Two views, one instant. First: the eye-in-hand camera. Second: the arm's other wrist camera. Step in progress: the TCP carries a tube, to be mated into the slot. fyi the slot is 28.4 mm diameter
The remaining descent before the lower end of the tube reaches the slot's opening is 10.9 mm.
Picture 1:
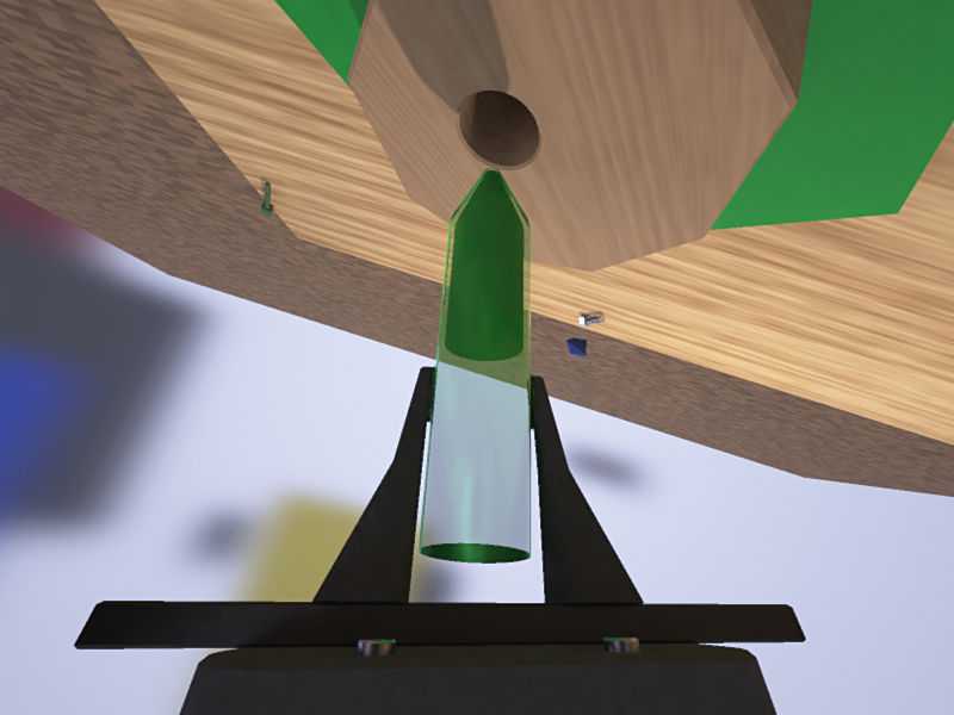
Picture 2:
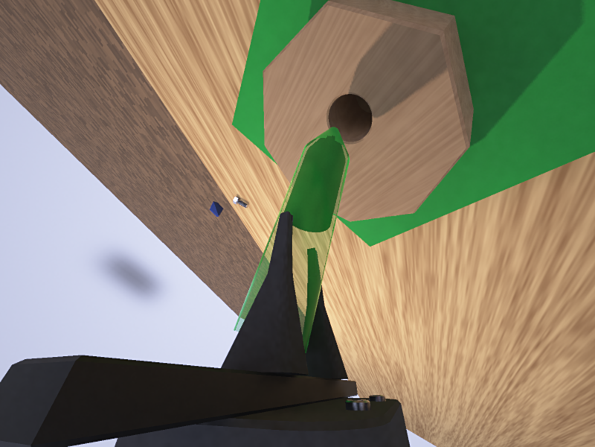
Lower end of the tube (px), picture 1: [491, 175]
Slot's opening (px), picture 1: [498, 134]
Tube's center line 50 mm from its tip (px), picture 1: [486, 300]
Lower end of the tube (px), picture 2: [333, 131]
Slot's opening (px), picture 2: [348, 120]
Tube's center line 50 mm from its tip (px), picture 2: [314, 194]
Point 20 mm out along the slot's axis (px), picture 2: [336, 134]
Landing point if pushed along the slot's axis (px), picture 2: [340, 124]
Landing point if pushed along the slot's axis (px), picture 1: [500, 150]

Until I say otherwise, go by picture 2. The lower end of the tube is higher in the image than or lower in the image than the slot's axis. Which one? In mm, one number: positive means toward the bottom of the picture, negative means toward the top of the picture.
3.9

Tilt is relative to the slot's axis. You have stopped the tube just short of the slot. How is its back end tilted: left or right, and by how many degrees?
Right, 13°

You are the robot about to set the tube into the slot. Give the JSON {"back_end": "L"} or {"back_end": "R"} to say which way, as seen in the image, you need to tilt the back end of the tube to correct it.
{"back_end": "L"}

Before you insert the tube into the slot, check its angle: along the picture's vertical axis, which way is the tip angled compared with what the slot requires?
Up

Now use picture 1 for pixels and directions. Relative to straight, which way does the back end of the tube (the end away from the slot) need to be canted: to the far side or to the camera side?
Far side
